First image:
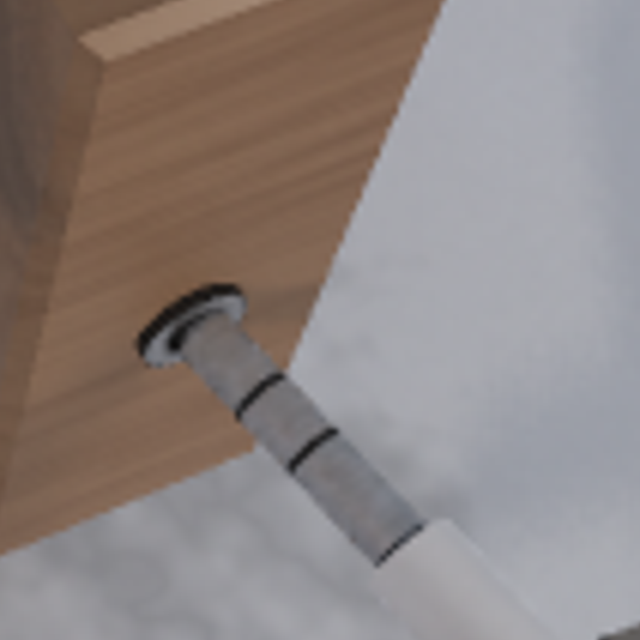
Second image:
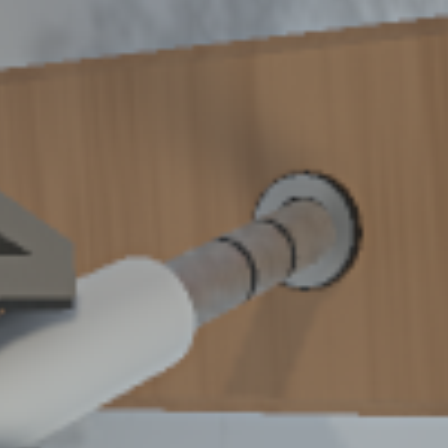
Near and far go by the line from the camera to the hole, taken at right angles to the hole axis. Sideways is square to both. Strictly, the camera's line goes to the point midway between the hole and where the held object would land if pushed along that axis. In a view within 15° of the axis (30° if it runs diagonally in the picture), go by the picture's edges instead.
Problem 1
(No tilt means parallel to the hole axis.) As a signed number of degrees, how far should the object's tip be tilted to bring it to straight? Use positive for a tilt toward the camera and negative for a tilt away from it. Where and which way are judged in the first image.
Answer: -5°

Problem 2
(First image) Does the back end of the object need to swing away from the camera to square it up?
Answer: No

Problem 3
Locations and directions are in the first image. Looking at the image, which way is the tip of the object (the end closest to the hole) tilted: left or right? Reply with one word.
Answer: left

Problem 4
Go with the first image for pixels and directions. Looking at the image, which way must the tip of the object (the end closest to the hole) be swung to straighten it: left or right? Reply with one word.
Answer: right

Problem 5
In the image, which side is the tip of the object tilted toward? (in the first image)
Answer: Left

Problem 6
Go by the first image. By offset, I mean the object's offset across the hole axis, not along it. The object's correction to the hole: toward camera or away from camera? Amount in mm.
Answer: Away from camera, 1.3 mm.

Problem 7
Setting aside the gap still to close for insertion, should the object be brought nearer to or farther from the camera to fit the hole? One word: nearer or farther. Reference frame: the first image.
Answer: farther

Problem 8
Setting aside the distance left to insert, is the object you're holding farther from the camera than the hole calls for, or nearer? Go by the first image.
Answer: Nearer
